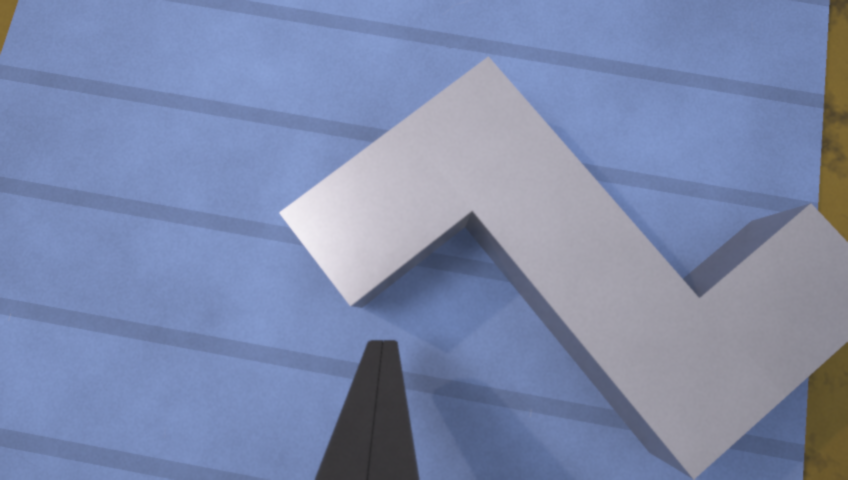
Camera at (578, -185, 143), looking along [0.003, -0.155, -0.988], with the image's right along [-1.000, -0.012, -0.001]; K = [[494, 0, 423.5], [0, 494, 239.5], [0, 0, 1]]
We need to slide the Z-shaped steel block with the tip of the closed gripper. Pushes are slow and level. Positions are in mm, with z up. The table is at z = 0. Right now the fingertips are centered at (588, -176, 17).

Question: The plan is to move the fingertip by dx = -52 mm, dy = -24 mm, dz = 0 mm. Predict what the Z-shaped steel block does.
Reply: It slides along with almost no turn.
